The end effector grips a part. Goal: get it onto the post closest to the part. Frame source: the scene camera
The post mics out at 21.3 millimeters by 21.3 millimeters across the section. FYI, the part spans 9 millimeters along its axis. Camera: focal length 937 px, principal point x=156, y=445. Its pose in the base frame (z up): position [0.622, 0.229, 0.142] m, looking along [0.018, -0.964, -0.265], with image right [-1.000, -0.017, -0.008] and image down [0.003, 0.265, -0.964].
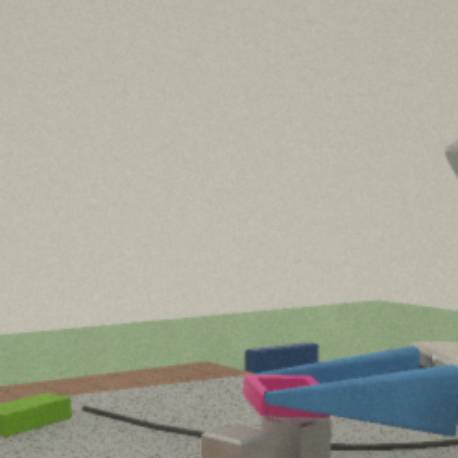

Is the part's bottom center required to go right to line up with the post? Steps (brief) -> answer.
Bottom at x=285, y=405, post at x=296, y=416
Gap along the axis ≈ 4.5 mm
Pushed straight on, it lands at x=284, y=415
Its miss has a component of 11.8 px left
Scale that way ≈ 2.36 px/mm
Offset = 11.8 / 2.36 = 5.0 mm
Answer: Yes
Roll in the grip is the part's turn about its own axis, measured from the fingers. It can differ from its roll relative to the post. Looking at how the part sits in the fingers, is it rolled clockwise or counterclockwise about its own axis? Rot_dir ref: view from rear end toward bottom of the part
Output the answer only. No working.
Counterclockwise
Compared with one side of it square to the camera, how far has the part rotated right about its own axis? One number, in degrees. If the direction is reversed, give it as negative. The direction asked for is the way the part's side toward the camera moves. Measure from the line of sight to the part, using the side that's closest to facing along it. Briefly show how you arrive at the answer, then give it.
Across its bottom, its midline runs from x=250, y=404 to x=319, y=406
Square to the camera, that would run from x=249, y=401 to x=321, y=410
So it's rolled about 19° right
Answer: +19
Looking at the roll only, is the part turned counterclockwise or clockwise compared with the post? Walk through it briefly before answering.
Across its bottom, its midline runs from x=250, y=404 to x=319, y=406
Matched to the post, that would run from x=261, y=411 to x=307, y=400
So it's rolled about 34° clockwise
Answer: Clockwise
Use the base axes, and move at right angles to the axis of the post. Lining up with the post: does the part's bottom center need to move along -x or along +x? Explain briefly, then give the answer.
Move right ≈ 5.0 mm, along [-0.99, 0.13, 0.00]
Move to the far side ≈ 0.0 mm, along [-0.13, -0.99, 0.00]
x: 5.0 × -0.99 + 0.0 × -0.13 = -5.0 mm
Answer: -x
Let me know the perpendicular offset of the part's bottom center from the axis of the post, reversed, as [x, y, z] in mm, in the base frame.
[-4.9, 0.7, 0.0]
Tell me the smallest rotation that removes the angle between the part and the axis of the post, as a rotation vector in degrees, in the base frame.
[5, 5, 0]
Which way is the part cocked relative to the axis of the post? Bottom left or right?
Left
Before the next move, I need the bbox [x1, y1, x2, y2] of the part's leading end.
[241, 393, 331, 418]
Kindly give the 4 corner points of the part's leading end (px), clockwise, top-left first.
x=241, y=393, x=308, y=395, x=331, y=418, x=260, y=416
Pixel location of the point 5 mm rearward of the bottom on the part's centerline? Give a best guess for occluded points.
x=286, y=394
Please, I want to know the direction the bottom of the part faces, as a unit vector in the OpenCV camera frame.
[-0.08, 0.93, 0.35]
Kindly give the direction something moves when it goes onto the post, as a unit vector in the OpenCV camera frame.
[0.01, 0.96, 0.27]
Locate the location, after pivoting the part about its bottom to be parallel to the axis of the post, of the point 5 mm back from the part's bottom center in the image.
x=285, y=394
